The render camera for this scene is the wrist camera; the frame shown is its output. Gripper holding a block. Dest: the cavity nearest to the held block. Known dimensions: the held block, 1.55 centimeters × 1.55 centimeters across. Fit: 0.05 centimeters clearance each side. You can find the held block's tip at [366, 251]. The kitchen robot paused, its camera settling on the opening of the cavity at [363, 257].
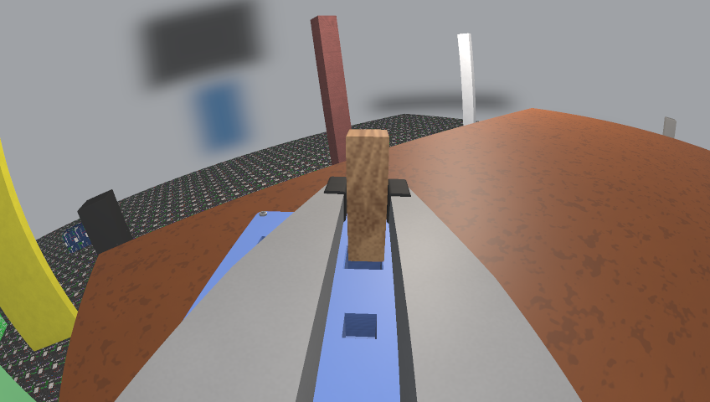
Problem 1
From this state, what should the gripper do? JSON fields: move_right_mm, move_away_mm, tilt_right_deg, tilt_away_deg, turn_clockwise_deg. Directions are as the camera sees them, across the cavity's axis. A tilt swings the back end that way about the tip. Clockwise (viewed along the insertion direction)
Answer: {"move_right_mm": -1.2, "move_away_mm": -1.5, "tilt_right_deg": 0, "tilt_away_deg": -1, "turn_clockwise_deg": 0}
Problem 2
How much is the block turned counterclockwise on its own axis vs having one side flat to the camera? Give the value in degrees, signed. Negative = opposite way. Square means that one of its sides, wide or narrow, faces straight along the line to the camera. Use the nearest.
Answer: -1
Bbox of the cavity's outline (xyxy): [344, 246, 382, 268]
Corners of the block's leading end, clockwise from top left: [350, 242], [382, 242], [383, 262], [348, 261]
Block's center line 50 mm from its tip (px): [367, 142]
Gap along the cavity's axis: 2 mm
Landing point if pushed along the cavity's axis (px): [366, 255]
